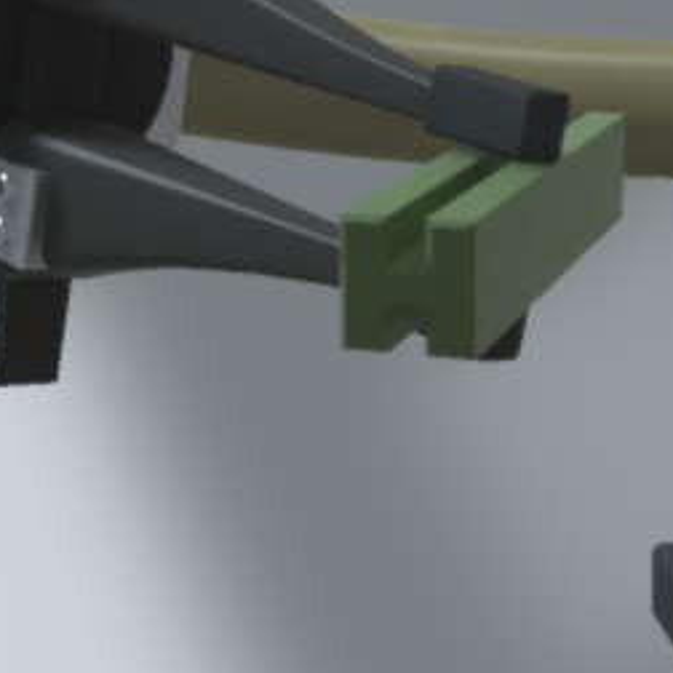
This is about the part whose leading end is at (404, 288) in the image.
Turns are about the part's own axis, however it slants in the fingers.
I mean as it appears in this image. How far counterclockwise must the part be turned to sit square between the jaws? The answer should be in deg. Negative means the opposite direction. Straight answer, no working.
-10
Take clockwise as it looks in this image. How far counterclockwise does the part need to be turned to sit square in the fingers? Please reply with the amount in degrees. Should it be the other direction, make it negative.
-10
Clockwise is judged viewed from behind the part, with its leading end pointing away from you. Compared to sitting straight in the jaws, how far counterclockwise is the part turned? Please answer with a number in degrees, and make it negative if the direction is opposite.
-10
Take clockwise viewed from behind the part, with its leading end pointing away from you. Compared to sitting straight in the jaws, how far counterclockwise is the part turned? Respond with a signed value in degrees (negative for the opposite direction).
-10
